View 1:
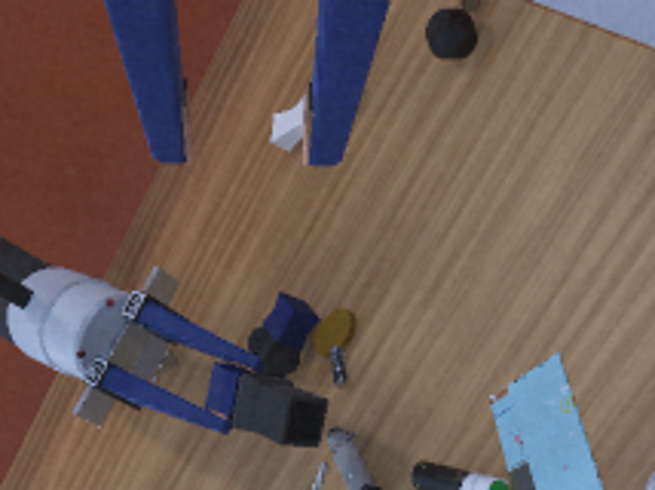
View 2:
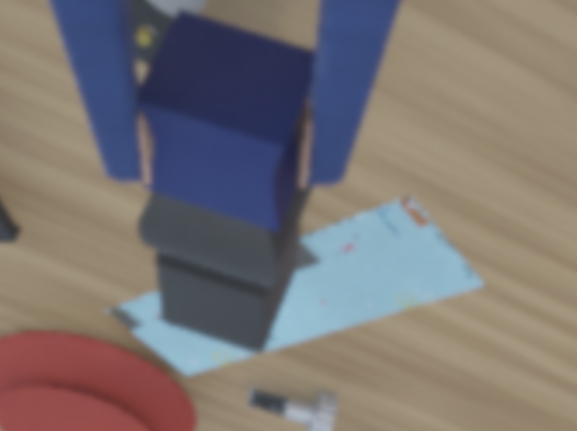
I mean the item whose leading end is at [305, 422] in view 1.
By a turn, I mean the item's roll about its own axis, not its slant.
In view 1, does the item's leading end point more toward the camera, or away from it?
Toward

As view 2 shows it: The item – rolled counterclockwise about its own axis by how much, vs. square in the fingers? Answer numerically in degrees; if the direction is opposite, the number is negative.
-20
